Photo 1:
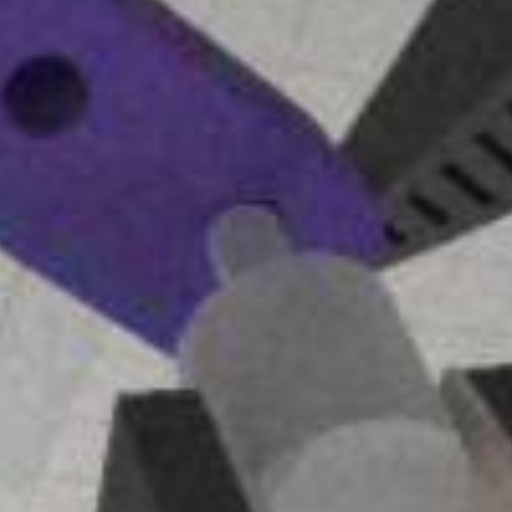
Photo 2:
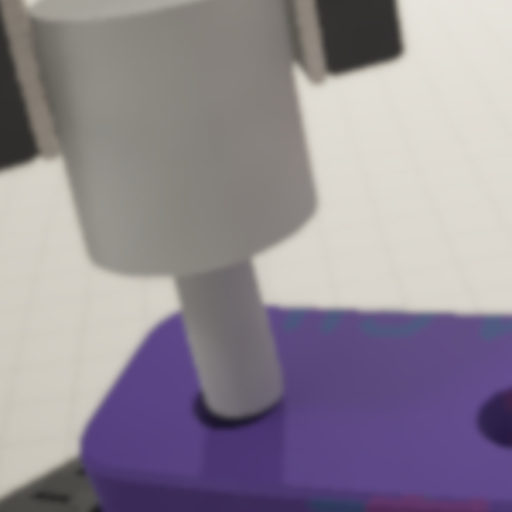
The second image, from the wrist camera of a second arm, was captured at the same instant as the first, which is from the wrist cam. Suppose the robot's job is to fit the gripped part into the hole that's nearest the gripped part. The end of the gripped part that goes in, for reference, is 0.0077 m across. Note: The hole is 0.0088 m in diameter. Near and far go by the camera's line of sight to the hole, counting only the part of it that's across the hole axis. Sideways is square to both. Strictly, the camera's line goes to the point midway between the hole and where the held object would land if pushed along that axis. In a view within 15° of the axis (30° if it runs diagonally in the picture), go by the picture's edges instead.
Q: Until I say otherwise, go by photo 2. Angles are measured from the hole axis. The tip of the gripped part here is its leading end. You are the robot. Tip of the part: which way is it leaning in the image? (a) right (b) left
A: b
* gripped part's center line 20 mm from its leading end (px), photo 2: (196, 198)
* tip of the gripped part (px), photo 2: (246, 394)
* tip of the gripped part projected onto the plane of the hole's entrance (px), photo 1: (240, 229)
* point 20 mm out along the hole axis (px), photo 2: (182, 217)
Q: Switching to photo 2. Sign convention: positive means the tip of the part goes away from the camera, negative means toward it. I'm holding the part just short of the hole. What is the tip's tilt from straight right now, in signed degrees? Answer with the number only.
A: -7
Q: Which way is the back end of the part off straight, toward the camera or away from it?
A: Away from the camera, by 7°.
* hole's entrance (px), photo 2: (236, 399)
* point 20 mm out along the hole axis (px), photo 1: (309, 343)
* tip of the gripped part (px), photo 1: (242, 233)
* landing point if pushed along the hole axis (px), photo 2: (248, 401)
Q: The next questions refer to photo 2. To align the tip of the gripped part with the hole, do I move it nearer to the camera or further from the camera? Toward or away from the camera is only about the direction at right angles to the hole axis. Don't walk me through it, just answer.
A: further
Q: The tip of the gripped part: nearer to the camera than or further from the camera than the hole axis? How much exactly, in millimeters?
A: 0.9 mm nearer
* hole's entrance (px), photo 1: (247, 237)
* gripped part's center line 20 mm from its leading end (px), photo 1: (292, 360)
